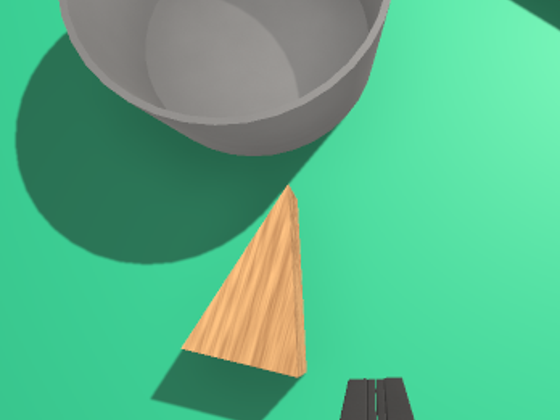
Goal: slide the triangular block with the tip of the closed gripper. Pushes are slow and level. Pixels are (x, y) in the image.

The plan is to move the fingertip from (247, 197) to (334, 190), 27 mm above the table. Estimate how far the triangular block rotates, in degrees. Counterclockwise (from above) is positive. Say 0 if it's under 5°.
-24
